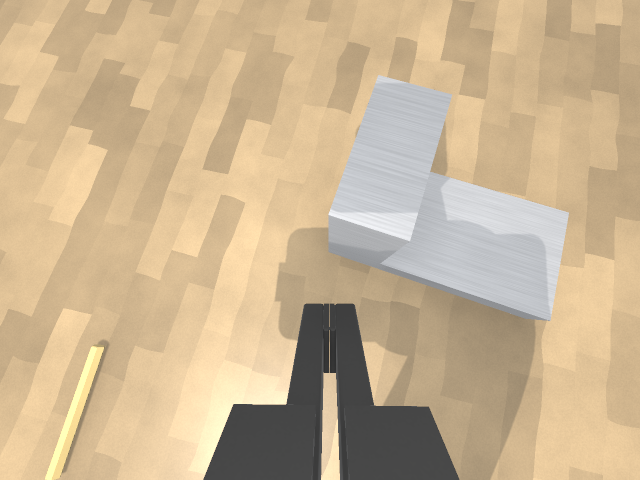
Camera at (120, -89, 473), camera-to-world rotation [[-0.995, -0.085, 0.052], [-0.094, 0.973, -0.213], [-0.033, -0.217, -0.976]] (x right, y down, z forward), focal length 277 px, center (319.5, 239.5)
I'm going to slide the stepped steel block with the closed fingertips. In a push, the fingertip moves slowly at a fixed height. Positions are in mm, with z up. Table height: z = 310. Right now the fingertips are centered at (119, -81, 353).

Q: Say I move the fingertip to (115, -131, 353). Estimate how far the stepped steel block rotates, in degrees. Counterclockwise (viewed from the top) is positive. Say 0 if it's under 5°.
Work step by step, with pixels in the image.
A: The push goes from (329, 322) to (347, 209).
In the image, it goes mostly up.
The center of mass is at (418, 214). Projected to the push's height, it's at (430, 202).
The push's line passes left of the center of mass.
Pushing up, left of the center of mass, turns it clockwise.
Answer: -18

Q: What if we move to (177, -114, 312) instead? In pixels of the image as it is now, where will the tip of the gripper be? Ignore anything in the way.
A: (236, 249)

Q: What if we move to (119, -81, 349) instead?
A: (329, 322)

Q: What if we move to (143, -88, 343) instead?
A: (278, 299)

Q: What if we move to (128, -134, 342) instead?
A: (319, 207)
